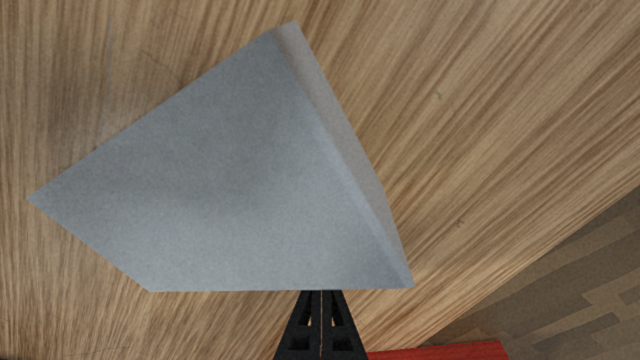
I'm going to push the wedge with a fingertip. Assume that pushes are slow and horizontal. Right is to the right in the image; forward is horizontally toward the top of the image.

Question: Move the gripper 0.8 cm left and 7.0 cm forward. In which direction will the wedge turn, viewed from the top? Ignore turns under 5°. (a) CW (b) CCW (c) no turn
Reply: b
